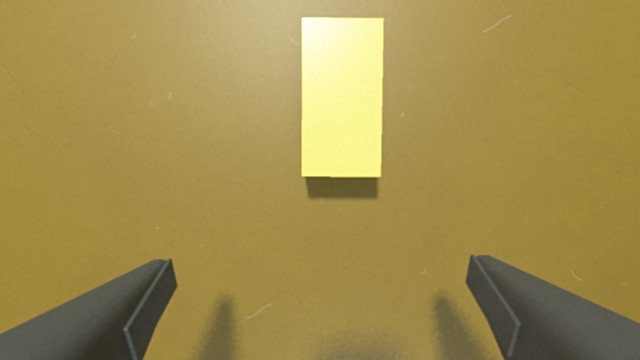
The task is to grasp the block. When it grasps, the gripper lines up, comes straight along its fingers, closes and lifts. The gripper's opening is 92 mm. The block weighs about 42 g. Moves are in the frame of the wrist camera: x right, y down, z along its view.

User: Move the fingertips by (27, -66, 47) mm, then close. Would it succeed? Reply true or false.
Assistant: true

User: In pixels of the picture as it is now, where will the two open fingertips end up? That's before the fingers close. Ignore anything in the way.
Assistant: (277, 97) and (483, 94)

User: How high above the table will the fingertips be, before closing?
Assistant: 9 mm

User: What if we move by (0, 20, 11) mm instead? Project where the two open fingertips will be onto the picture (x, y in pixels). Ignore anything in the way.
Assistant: (188, 322) and (454, 319)
